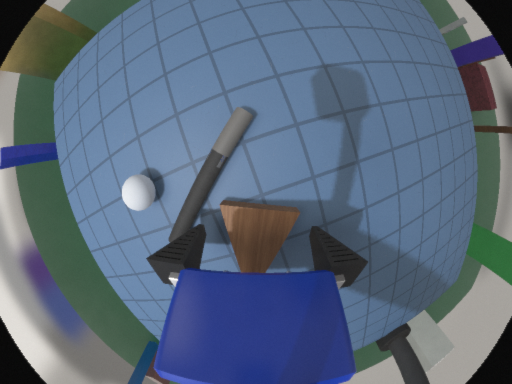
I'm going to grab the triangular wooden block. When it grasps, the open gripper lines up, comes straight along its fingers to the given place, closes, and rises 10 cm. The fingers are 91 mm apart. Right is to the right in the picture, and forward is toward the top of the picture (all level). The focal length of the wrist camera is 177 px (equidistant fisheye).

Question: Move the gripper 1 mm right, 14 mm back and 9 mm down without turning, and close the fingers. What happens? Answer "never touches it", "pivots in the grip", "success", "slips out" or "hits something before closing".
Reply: success

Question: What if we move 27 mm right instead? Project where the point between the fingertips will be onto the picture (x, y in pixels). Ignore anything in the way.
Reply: (289, 231)

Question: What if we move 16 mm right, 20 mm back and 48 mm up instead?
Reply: (282, 287)
